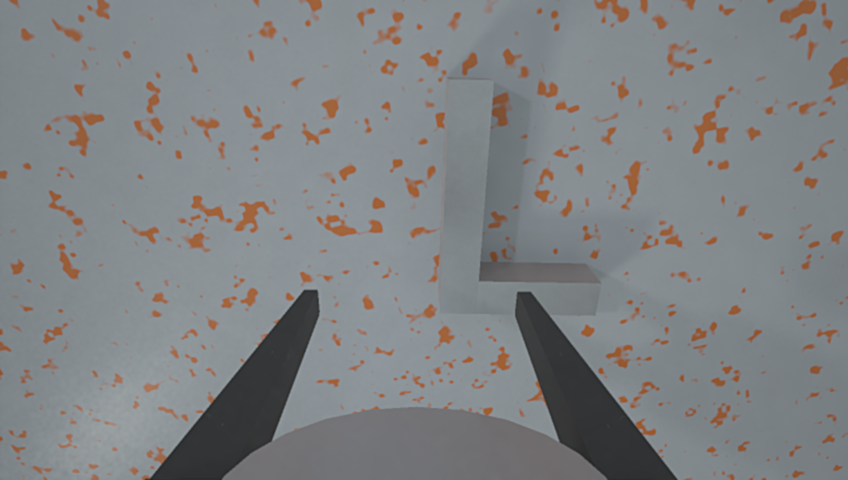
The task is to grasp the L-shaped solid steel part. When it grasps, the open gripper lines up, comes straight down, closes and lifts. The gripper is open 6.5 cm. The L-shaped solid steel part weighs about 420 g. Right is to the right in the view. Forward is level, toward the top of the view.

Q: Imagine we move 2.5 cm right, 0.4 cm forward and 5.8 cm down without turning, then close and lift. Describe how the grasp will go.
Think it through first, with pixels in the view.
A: Open fingertips: [400, 226] and [546, 228]
Their height above the table: 1.0 cm
Way in: clear.
The fingers overlap it by 1.1 cm from their tips.
Width at the pads: 1.6 cm
Once gripped, the pads press on it head-on.
Weight: about 420 g
Center of mass: [488, 233], 1.3 cm horizontally from the middle of where it's gripped
The pads can hold that.
Answer: It's held firmly, and lifts cleanly.
